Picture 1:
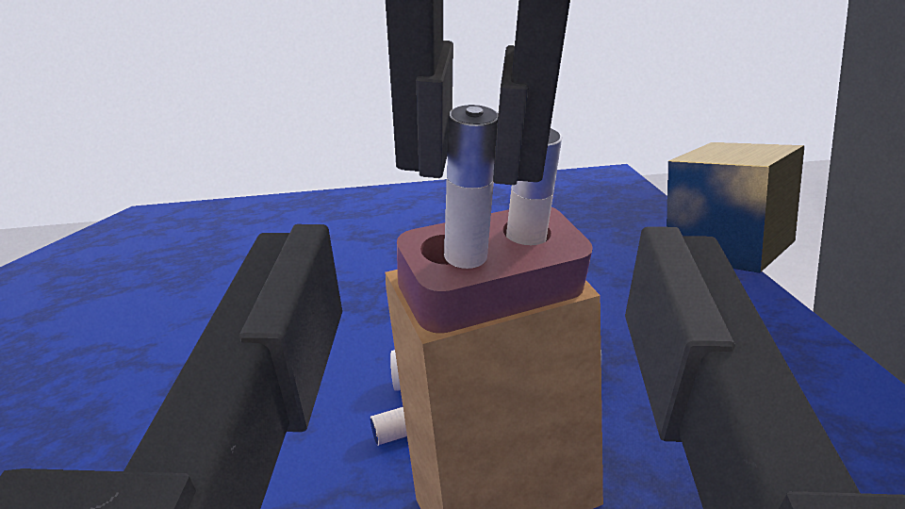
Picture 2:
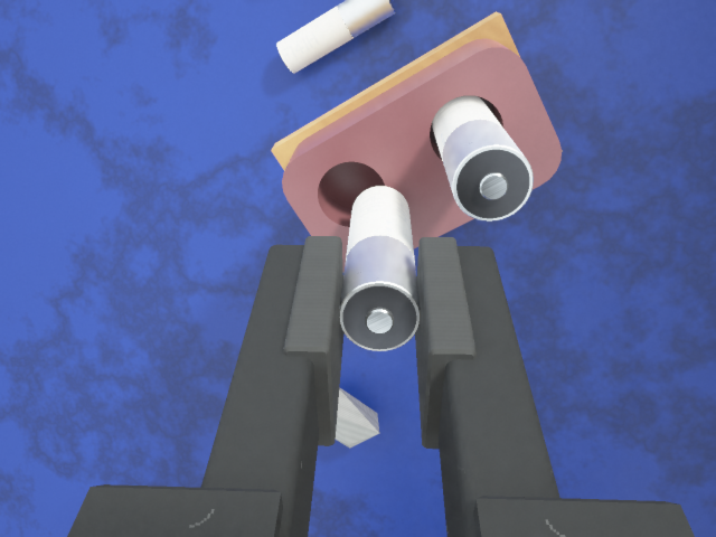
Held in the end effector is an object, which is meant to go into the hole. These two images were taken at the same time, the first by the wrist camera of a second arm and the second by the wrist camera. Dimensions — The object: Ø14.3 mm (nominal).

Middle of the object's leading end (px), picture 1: [465, 256]
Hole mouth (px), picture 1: [445, 249]
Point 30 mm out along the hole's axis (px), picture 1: [448, 170]
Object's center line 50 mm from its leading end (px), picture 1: [474, 113]
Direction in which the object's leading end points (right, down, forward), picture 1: [-0.03, 0.80, 0.60]
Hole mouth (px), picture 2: [351, 195]
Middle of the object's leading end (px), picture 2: [380, 212]
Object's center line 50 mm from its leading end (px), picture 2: [379, 318]
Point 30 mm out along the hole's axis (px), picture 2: [345, 245]
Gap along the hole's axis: 1.1 mm
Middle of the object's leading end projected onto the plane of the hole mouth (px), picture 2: [380, 211]
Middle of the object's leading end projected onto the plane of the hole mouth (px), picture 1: [465, 258]
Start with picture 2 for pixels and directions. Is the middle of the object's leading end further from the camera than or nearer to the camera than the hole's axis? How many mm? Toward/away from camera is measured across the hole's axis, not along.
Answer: Further, 3.7 mm
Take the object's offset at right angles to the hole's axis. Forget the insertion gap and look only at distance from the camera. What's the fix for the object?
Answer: Move it toward the camera.
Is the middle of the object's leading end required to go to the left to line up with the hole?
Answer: Yes
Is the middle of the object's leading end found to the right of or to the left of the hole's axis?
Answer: Right
